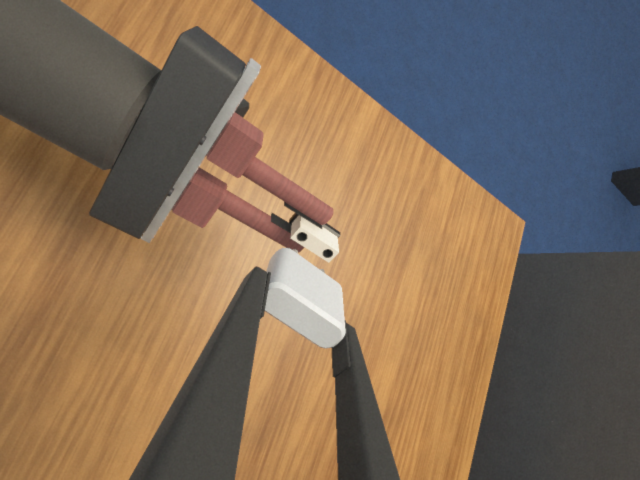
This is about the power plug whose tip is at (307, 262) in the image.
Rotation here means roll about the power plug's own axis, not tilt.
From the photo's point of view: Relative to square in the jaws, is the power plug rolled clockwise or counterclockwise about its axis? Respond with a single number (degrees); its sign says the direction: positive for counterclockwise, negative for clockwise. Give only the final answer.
2
